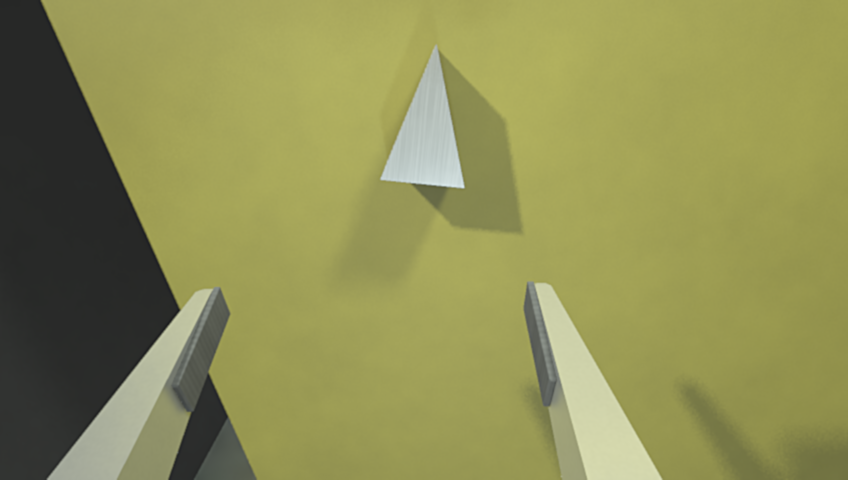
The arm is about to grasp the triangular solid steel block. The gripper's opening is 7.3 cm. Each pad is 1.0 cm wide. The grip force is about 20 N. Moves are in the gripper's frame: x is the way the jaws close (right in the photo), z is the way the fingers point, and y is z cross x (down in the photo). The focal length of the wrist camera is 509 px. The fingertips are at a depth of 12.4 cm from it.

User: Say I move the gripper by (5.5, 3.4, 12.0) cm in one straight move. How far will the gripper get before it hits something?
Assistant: About 10.2 cm

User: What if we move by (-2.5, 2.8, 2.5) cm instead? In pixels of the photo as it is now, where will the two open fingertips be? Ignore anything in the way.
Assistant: (195, 304) and (424, 300)

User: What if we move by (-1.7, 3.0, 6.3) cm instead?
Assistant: (252, 232) and (446, 229)

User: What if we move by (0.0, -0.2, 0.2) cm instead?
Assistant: (226, 286) and (524, 281)

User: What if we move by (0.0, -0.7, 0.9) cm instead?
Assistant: (228, 256) and (522, 251)

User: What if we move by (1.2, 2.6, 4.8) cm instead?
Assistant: (320, 249) and (530, 245)

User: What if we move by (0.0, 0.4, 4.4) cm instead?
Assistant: (270, 206) and (501, 201)

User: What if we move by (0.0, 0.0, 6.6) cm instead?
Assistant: (282, 159) and (495, 154)

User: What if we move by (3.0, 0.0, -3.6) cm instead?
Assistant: (328, 434) and (714, 429)
